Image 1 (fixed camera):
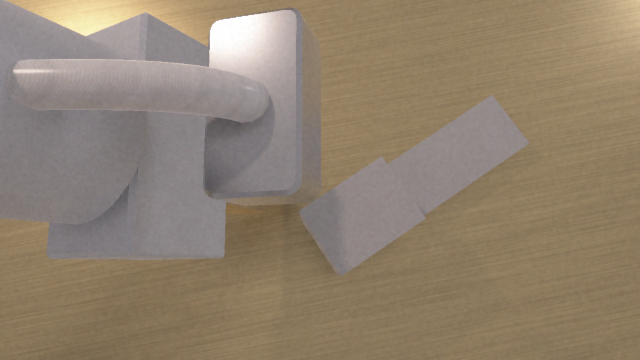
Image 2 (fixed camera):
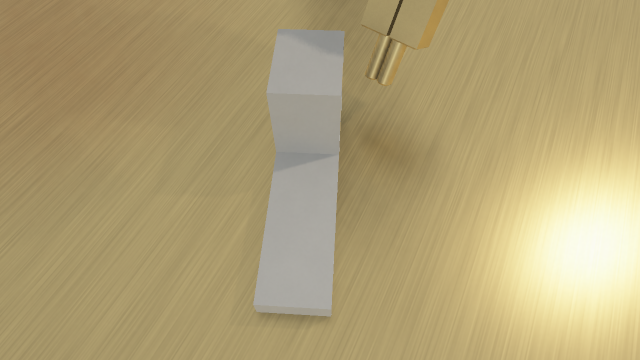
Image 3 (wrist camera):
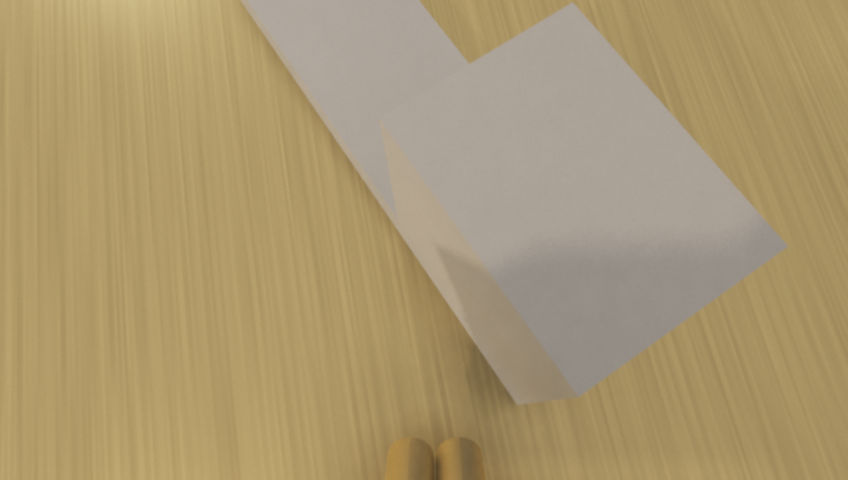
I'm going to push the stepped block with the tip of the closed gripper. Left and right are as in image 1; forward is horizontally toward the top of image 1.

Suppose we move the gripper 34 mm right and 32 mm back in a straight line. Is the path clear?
No.
